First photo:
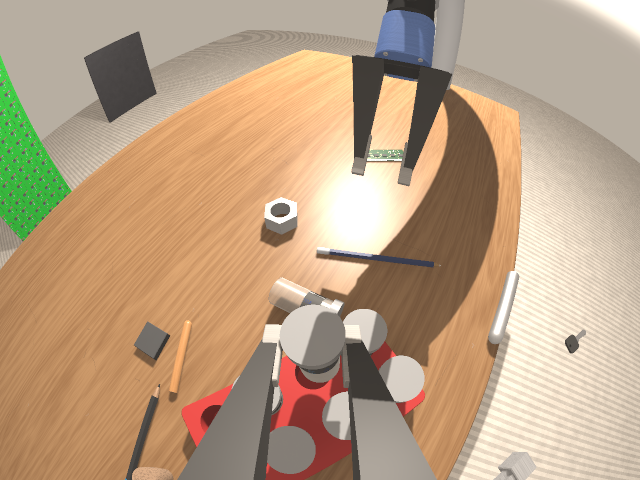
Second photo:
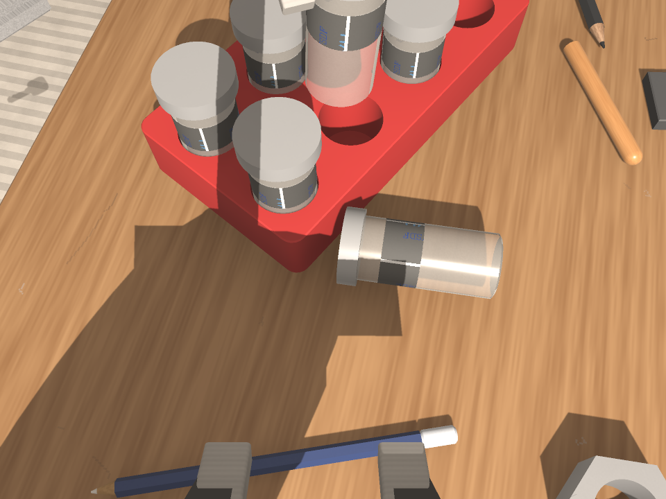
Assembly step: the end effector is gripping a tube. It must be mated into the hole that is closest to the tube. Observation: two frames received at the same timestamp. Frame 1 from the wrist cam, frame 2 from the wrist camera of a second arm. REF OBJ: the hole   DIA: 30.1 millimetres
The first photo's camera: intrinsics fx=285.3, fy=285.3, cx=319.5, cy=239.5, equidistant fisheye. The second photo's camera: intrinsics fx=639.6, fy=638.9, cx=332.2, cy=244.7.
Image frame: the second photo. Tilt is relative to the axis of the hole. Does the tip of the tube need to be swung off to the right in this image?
Yes.

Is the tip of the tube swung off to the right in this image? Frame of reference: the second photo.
No.

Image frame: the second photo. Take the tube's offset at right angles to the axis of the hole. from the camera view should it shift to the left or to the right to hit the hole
to the right

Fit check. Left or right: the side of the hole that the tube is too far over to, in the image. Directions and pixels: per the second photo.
Left

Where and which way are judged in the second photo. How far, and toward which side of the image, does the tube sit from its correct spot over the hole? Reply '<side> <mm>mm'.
left 5.2mm

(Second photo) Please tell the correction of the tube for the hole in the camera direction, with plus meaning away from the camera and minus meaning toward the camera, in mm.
+2.5 mm

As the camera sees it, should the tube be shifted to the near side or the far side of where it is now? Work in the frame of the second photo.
the far side

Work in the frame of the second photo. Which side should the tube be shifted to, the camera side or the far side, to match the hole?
The far side, 2.5 mm.
